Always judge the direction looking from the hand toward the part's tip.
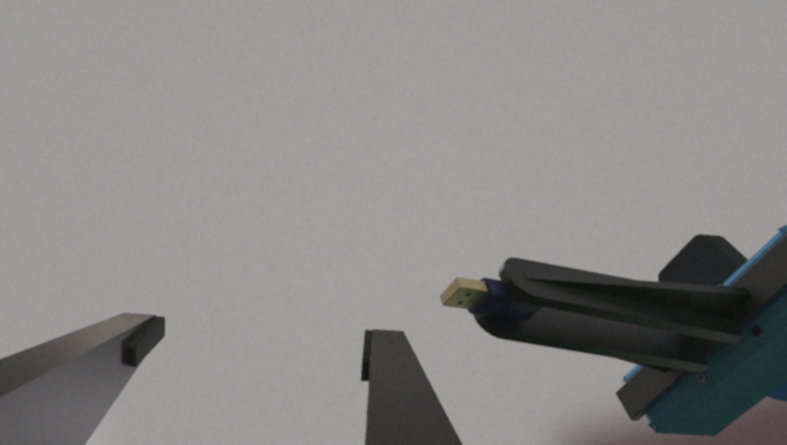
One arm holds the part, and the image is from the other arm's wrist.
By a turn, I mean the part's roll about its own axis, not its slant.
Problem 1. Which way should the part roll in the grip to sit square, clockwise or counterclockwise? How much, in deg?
clockwise, 8°
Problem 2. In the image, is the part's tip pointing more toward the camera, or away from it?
toward
